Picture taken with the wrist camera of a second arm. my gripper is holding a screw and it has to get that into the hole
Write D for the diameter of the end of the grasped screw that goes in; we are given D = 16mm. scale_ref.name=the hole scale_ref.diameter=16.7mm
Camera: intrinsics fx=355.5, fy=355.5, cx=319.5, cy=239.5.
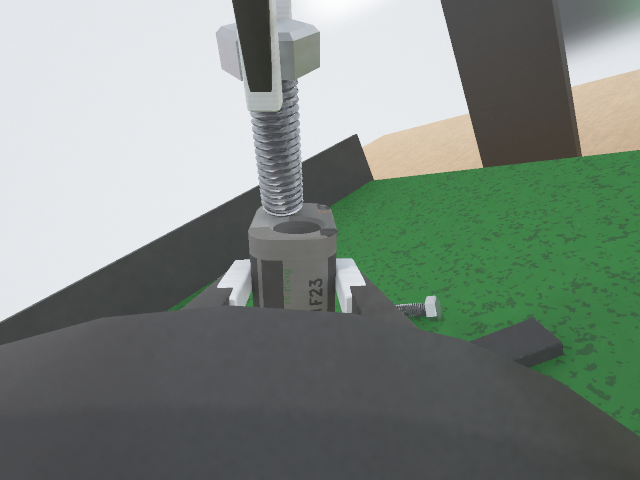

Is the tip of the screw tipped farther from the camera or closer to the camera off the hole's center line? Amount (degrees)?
farther, 19°
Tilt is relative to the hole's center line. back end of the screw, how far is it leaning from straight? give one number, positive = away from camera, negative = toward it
-19°
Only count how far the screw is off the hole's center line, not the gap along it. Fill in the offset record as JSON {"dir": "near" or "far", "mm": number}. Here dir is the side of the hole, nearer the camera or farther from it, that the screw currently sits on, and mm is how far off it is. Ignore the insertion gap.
{"dir": "far", "mm": 15.3}
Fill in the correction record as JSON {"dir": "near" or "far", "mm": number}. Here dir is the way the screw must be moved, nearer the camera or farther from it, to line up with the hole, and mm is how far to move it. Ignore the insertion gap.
{"dir": "near", "mm": 15.3}
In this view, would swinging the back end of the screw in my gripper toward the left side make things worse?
Yes
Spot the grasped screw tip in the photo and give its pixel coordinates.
(282, 205)
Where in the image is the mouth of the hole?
(297, 224)
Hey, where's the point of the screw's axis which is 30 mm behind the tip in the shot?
(276, 129)
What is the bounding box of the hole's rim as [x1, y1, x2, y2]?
[272, 217, 321, 232]
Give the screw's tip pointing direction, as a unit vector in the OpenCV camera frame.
[0.01, 0.77, 0.64]
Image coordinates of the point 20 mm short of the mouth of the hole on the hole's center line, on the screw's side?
(296, 165)
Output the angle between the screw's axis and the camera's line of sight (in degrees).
56°
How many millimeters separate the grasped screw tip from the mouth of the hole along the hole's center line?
2.5 mm
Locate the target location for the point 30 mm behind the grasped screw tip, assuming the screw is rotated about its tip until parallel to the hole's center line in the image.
(280, 123)
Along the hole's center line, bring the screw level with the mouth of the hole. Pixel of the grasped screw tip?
(283, 212)
